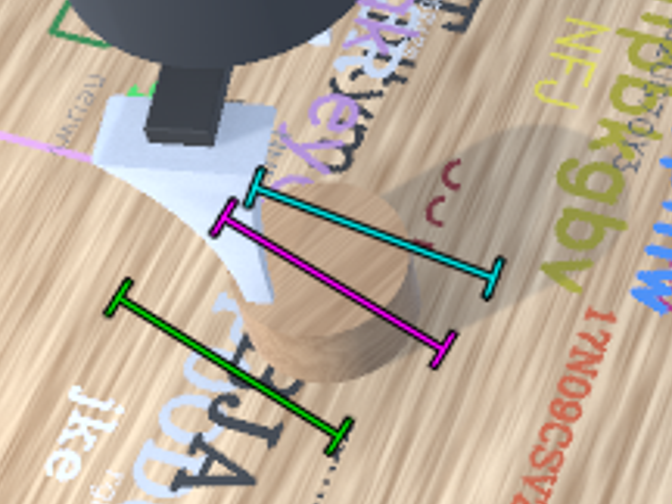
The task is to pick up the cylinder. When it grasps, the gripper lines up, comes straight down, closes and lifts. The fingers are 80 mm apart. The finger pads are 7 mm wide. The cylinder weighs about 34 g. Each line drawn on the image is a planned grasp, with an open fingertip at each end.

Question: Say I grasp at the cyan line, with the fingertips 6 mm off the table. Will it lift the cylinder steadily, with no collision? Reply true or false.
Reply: false
